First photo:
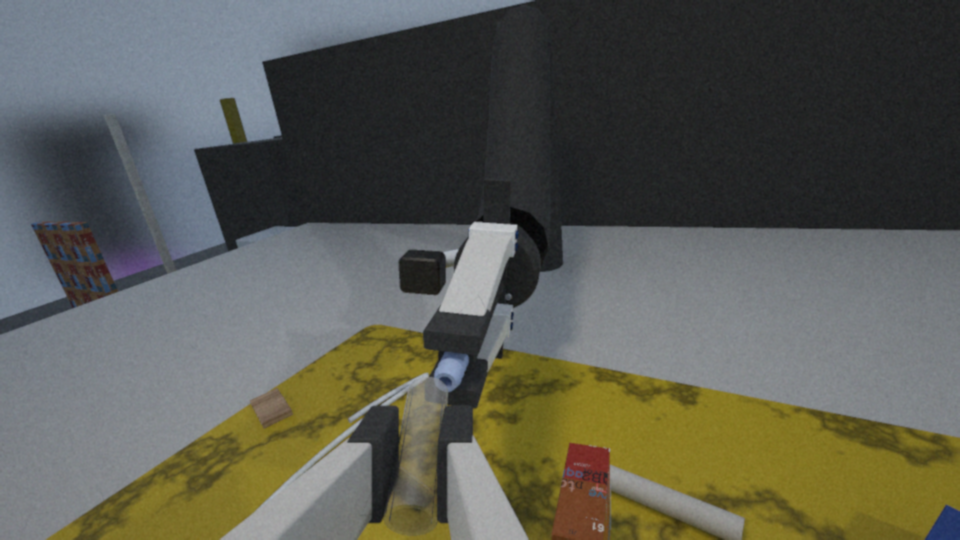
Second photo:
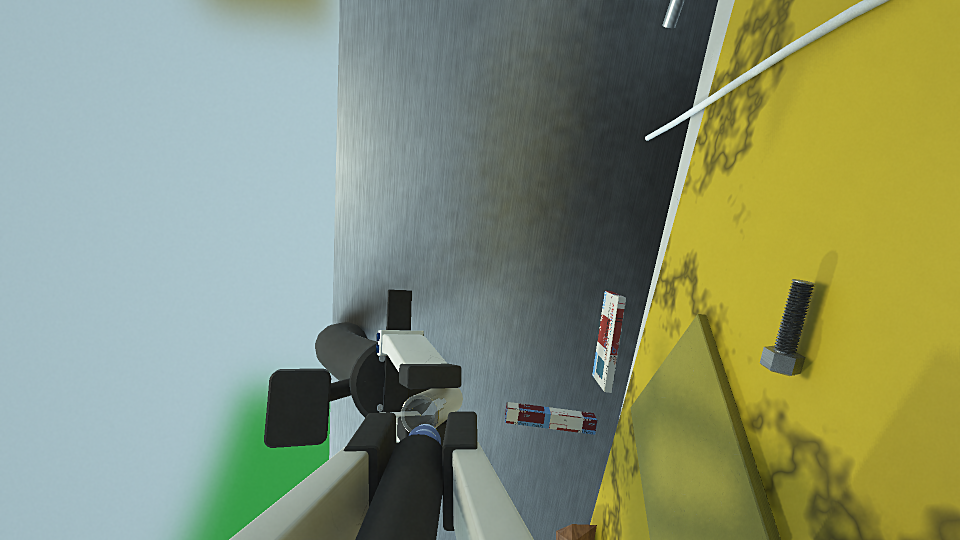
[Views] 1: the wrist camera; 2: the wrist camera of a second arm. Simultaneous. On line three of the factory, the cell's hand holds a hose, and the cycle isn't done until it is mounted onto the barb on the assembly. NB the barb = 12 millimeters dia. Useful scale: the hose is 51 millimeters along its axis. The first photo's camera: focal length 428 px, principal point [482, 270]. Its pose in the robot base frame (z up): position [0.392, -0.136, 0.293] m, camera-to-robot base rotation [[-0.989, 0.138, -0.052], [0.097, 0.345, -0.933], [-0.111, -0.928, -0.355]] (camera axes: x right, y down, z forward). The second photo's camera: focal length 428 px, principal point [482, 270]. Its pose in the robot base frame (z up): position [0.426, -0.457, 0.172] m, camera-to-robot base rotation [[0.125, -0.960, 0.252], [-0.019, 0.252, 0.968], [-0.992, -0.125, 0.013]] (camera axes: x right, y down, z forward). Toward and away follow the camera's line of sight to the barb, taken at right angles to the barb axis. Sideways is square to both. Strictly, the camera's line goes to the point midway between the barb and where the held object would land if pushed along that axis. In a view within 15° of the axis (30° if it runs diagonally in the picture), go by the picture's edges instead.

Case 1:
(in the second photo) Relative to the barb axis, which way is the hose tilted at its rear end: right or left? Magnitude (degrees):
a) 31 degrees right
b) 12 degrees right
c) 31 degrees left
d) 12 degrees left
b
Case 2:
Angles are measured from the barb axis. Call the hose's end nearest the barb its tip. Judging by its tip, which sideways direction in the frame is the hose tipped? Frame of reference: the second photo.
Left
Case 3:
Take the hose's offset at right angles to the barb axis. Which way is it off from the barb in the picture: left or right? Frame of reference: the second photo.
Left
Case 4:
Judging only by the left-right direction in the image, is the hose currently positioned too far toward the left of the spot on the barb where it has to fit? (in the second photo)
Yes
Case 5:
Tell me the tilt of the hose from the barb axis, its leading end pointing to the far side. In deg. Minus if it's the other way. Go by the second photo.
-8
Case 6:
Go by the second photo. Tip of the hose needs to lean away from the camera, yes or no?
Yes
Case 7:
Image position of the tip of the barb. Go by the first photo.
[445, 382]
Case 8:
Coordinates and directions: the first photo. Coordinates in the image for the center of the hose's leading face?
[428, 391]
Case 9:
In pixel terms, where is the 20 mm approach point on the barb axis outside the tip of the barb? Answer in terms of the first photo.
[431, 413]
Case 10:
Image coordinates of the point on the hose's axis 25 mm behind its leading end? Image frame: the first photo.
[421, 444]
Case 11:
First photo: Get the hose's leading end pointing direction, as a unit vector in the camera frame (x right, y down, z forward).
[-0.01, -0.49, 0.87]
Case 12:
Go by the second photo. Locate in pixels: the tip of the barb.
[425, 436]
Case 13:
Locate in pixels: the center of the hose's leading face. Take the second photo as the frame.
[419, 415]
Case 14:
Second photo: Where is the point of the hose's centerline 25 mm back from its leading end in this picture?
[435, 405]
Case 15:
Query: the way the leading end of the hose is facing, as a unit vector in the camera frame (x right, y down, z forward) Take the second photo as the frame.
[-0.14, -0.17, -0.98]
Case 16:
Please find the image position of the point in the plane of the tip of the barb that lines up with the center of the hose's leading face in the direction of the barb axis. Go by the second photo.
[415, 427]
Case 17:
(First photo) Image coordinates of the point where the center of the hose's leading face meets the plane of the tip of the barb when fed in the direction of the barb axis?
[437, 373]
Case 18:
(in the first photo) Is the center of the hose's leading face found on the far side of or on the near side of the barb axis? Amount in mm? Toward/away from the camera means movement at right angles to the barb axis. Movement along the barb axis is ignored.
2 mm to the near side
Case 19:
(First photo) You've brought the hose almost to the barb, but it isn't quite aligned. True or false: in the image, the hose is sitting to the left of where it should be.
True
